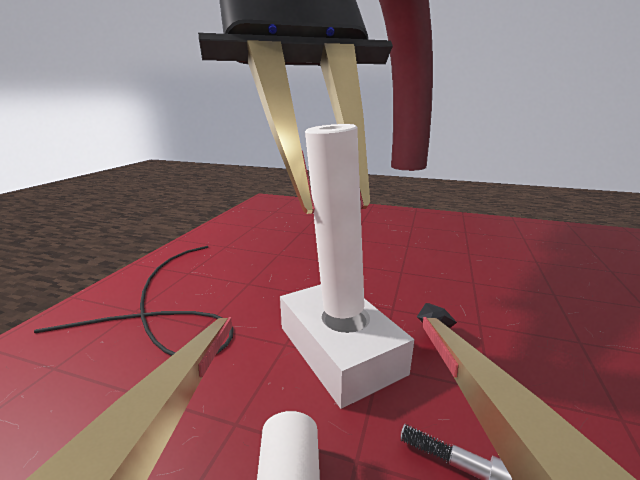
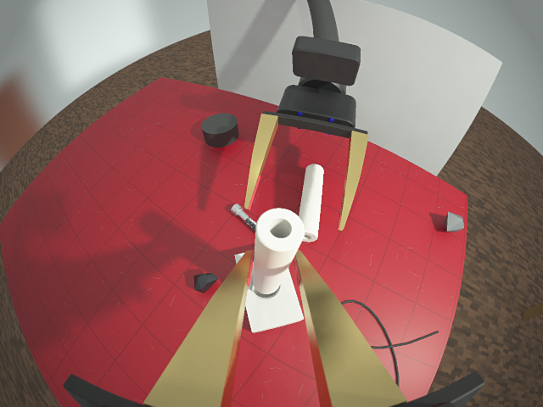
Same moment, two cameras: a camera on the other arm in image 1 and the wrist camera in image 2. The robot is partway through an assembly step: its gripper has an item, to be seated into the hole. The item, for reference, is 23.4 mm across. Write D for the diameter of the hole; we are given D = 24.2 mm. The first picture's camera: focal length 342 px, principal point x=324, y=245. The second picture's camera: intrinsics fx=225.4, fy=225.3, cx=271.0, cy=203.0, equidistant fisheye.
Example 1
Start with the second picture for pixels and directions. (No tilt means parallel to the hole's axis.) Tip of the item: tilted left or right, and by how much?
Left by 5°
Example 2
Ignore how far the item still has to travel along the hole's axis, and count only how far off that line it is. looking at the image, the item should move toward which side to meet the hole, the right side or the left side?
the left side
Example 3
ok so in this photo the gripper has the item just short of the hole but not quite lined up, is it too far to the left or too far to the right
too far to the right
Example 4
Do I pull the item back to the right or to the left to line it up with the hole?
left
